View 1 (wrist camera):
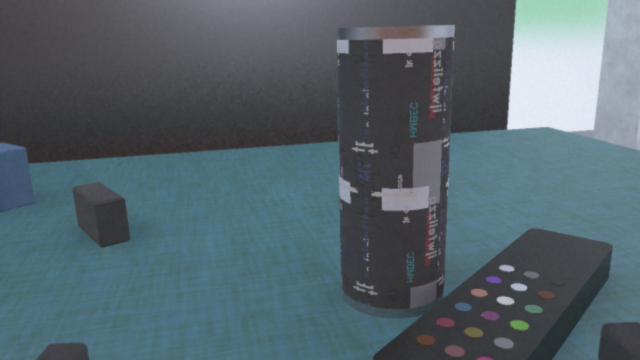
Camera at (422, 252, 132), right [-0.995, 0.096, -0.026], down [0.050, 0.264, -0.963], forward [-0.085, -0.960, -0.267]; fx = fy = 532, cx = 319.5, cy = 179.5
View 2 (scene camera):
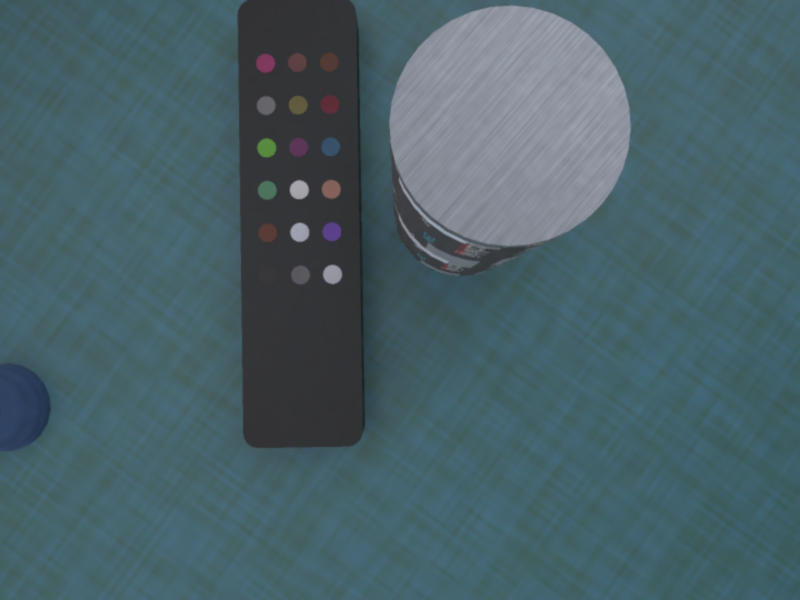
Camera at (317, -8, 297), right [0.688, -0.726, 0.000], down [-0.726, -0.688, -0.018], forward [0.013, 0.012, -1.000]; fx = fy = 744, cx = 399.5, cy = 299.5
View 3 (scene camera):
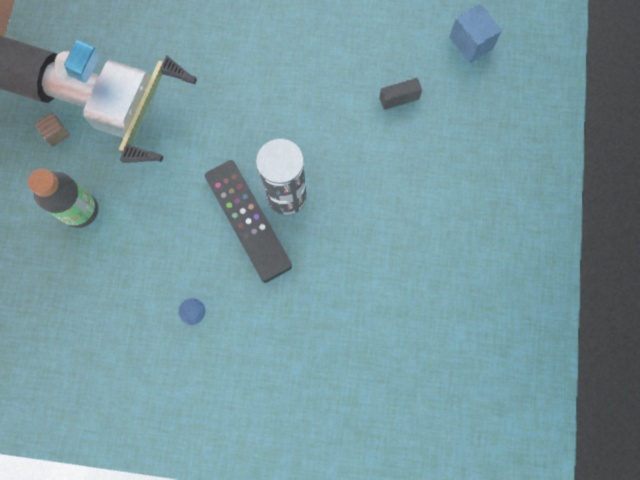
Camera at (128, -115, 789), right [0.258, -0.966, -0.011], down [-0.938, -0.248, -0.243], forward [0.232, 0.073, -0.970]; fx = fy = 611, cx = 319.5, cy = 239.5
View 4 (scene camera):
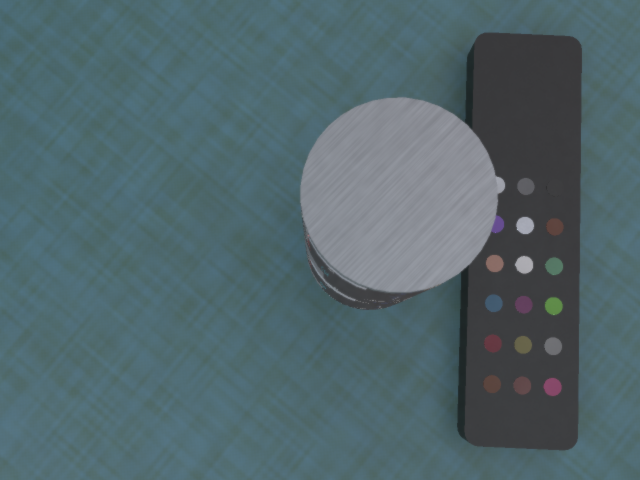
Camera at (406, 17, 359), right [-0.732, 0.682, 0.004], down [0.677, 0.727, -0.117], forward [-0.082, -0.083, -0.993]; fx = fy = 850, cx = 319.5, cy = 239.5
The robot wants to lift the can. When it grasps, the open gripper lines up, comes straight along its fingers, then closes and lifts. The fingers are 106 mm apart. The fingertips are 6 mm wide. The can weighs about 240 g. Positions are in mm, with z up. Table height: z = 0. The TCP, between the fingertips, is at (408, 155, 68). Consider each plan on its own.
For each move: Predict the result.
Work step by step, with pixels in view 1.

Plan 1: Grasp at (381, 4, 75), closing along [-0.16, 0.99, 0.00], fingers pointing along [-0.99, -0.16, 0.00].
Open fingertips: (328, 136) and (402, 183)
Their height above the table: 75 mm
Way in: clear.
The fingers overlap it by 9 mm from their tips.
They meet a corner or a slope.
That's too steep for friction to hold.
Answer: It slips out as the fingers close.

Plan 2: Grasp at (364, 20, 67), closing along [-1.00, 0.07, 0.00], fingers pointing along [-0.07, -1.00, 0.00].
Open fingertips: (285, 181) and (514, 173)
Their height above the table: 67 mm
Way in: clear.
The fingers overlap it by 10 mm from their tips.
They meet a corner or a slope.
That's too steep for friction to hold.
Answer: It slips out as the fingers close.

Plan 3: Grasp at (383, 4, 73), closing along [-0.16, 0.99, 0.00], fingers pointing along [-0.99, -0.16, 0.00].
Open fingertips: (325, 139) and (396, 189)
Their height above the table: 73 mm
Way in: clear.
The fingers overlap it by 7 mm from their tips.
They meet a corner or a slope.
That's too steep for friction to hold.
Answer: It slips out as the fingers close.

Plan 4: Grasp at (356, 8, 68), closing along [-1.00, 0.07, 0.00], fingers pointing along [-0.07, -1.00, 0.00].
Open fingertips: (300, 171) and (519, 164)
Their height above the table: 68 mm
Way in: clear.
The fingers overlap it by 22 mm from their tips.
Width at the pads: 50 mm
Once gripped, the pads press on it about 15° from head-on.
Weight: about 240 g
Center of mass: (393, 168)
The pads can hold that.
Answer: It's held firmly, and lifts cleanly.
